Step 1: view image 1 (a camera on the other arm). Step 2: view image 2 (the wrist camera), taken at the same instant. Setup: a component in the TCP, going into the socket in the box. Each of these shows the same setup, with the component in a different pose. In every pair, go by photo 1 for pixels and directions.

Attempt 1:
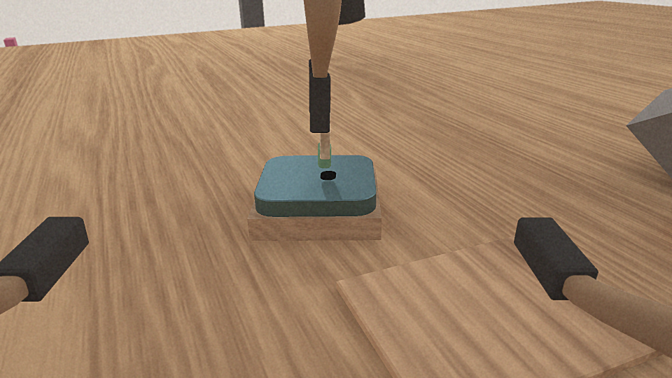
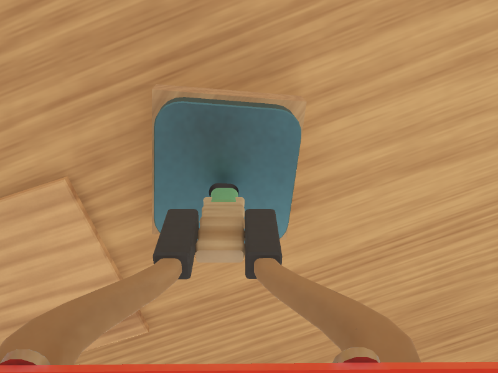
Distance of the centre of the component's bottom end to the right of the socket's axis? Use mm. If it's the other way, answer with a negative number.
-1
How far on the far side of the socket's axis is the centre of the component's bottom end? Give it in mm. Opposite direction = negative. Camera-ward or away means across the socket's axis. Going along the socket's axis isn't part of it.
0

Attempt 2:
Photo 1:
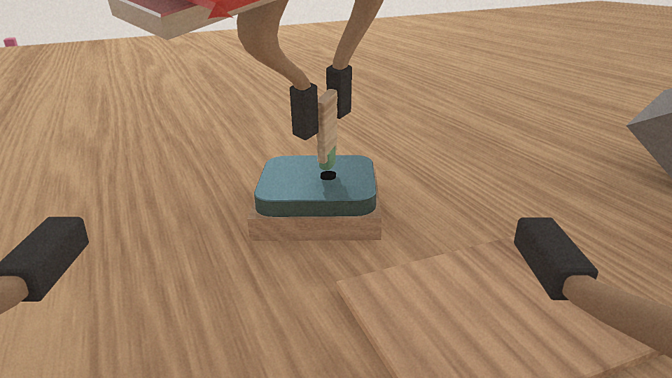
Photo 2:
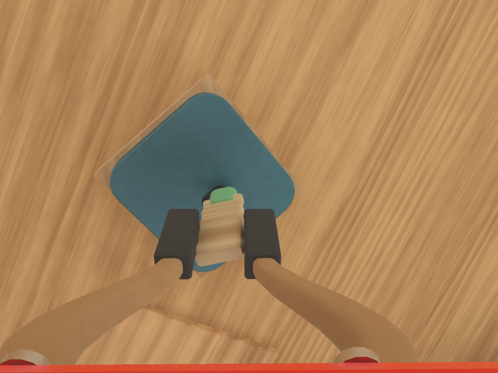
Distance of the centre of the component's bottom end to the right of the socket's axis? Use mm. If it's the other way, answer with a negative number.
0
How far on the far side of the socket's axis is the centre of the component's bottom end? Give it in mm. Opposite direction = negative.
3

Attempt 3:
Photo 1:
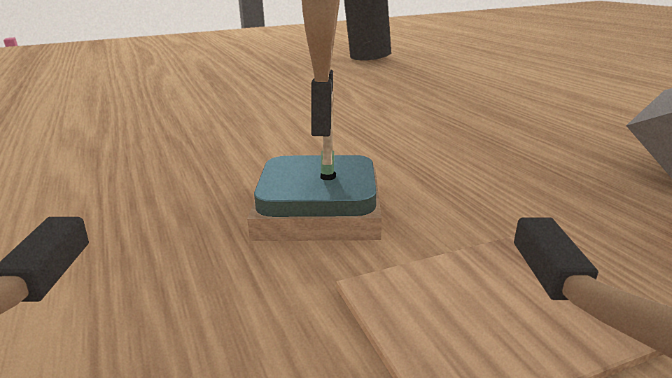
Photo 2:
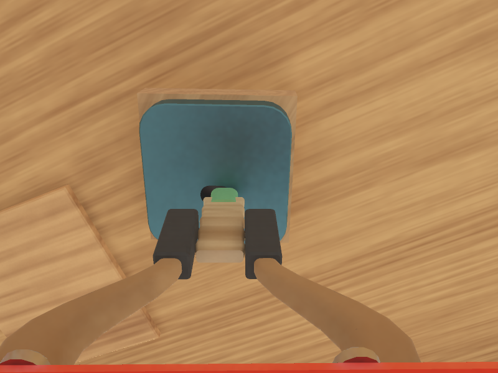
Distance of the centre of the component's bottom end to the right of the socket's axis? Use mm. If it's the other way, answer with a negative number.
0
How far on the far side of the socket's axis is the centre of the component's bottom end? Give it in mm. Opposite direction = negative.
3
